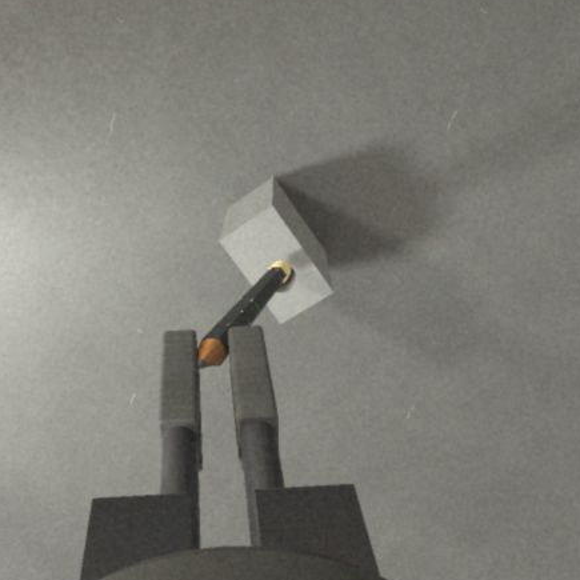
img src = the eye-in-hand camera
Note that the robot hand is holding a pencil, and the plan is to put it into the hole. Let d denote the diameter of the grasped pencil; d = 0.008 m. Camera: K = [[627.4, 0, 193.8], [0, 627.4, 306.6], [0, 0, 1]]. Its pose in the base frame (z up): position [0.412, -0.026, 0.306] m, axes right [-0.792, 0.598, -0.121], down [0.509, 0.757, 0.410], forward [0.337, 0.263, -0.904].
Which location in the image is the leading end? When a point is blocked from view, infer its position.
[281, 269]
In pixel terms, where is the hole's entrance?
[280, 278]
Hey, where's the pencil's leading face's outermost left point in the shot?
[274, 269]
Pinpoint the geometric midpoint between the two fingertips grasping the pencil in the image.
[213, 353]
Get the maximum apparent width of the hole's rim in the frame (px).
31 px
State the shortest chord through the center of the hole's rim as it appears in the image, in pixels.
29 px
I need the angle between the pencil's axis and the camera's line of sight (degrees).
13°
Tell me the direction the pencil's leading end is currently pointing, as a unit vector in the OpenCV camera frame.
[0.27, -0.23, 0.93]
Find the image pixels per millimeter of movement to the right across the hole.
2.3
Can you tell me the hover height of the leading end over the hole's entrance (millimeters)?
6 mm
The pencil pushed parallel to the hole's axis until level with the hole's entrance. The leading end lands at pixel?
[281, 265]
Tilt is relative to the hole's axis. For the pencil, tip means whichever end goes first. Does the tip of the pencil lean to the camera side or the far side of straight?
It leans to the far side, by 11°.
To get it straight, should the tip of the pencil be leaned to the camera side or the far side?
Lean it 11° to the camera side.
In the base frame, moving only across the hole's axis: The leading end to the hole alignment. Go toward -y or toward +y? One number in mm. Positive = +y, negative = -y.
5
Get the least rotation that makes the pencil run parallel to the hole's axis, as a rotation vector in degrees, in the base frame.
[-14, -1, 0]
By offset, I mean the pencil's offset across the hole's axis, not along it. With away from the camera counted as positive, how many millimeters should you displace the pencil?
6 mm
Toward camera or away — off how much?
6 mm toward the camera.
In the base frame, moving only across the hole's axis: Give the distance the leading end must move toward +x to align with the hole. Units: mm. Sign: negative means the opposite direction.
4
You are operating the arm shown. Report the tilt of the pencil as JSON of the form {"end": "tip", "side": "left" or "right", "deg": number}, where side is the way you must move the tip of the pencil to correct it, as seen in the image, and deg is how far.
{"end": "tip", "side": "left", "deg": 8}
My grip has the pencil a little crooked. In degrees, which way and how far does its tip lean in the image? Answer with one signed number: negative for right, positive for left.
-8°
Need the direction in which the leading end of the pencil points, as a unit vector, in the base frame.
[-0.02, 0.24, -0.97]
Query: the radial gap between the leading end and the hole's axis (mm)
6 mm
